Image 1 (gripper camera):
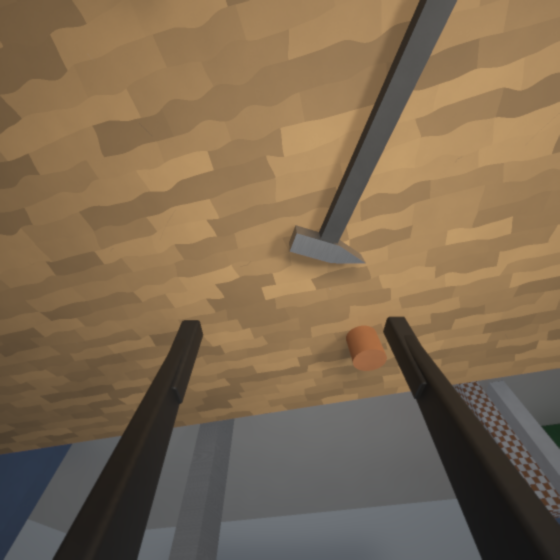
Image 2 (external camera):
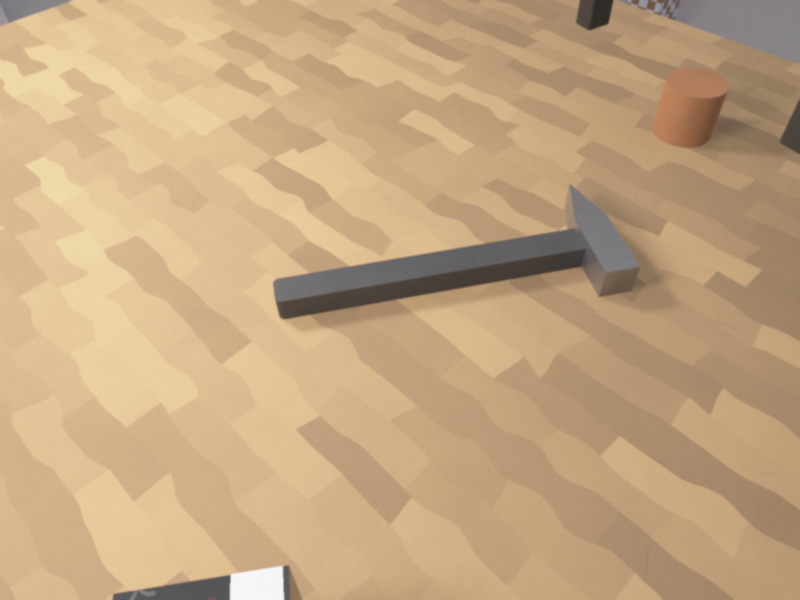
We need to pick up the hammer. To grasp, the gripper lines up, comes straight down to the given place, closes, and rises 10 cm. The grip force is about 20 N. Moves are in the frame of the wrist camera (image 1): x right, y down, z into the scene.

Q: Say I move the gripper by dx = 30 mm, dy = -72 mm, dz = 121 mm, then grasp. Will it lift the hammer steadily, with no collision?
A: Yes.
